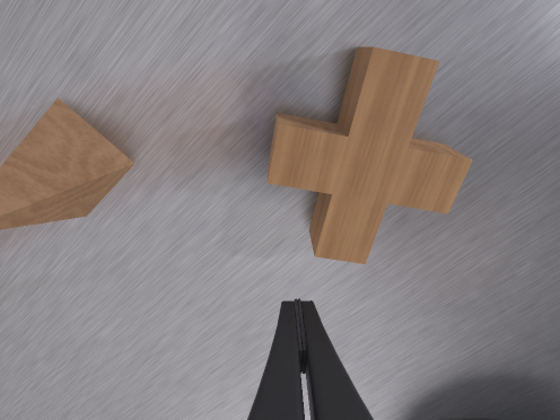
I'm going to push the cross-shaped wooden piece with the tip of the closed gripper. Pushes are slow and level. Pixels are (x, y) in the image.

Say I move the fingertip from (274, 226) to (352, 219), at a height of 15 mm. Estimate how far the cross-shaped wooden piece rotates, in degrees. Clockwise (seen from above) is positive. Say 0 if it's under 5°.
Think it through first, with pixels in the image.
In the image, it goes mostly right.
The center of mass is at (361, 162).
The push's line passes below the center of mass.
Pushing right, below the center of mass, turns it counterclockwise.
Answer: -25
